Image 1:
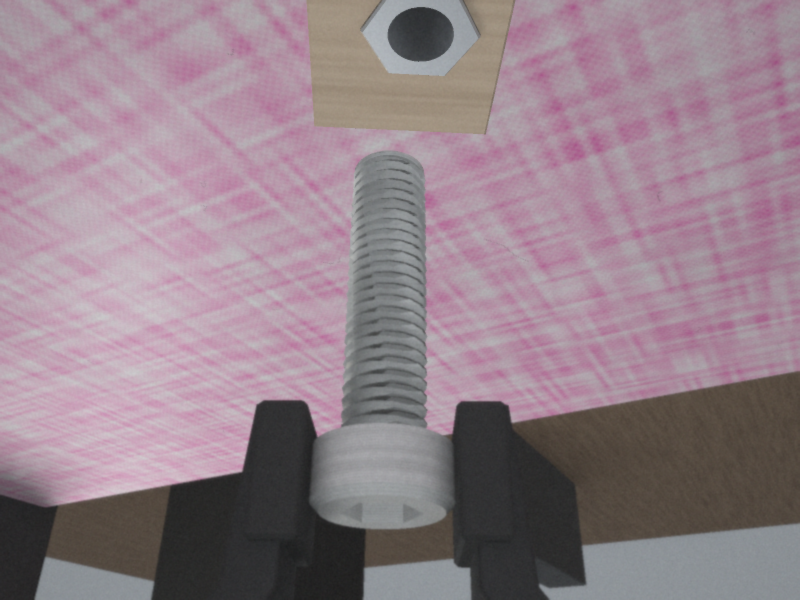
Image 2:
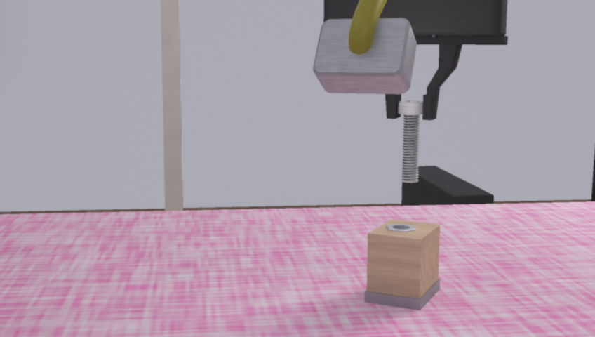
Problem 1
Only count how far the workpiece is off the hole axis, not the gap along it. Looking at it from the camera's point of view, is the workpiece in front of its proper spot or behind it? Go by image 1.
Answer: behind
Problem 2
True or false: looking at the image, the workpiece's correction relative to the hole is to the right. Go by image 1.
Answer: True
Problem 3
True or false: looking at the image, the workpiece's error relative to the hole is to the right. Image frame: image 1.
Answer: False
